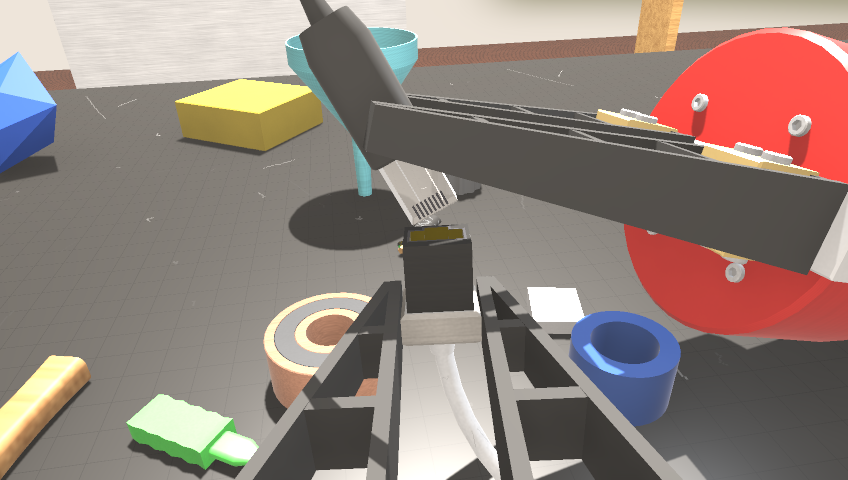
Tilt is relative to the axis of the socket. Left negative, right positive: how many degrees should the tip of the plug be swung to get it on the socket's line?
-27°
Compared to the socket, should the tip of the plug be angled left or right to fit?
Left.
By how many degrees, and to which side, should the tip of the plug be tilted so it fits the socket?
27° to the left
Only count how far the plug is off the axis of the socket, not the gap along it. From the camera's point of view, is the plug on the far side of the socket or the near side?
The far side
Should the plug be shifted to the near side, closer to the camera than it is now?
Yes
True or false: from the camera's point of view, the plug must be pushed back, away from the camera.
False
